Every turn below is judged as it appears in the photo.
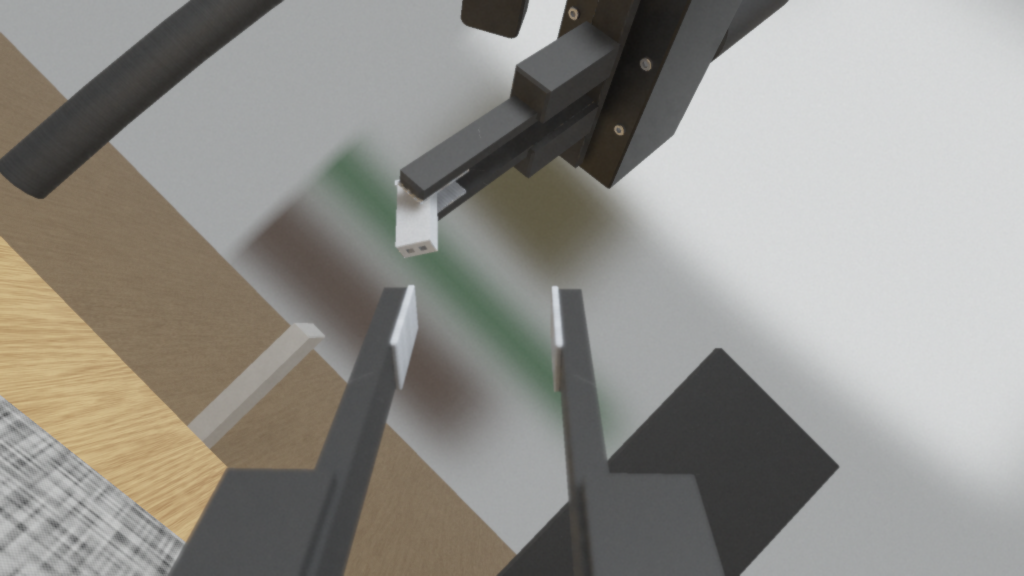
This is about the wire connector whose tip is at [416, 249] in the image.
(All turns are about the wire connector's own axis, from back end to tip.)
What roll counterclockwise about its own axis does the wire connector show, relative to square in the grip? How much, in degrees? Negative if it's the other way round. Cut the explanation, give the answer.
24
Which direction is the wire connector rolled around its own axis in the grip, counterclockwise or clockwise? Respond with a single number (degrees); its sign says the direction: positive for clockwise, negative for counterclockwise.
-24
